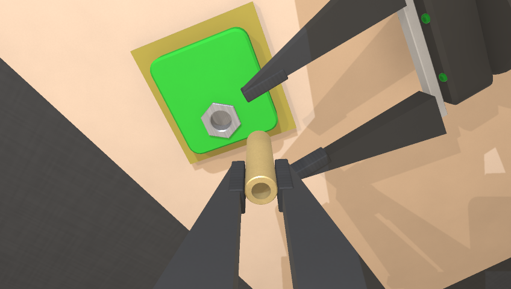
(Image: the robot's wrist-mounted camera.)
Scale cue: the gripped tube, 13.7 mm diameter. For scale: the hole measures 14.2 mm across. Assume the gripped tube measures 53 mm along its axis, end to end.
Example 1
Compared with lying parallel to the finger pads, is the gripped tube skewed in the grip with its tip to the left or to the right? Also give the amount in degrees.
0 degrees

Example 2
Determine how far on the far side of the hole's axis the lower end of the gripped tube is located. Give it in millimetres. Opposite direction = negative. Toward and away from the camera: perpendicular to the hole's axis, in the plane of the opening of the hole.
-6.2

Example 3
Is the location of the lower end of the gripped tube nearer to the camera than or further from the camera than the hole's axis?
nearer

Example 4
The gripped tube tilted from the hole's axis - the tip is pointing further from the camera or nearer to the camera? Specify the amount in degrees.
further, 3 degrees

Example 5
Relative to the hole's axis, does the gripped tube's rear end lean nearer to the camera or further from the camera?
nearer
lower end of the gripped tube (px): (258, 141)
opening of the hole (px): (220, 121)
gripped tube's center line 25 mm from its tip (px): (259, 161)
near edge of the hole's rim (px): (221, 111)
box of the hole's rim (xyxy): [210, 111, 231, 130]
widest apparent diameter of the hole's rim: 21 px
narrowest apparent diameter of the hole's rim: 19 px
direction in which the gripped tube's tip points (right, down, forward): [-0.02, -0.39, 0.92]
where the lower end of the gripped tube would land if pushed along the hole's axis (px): (257, 116)
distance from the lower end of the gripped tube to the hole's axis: 25.4 mm
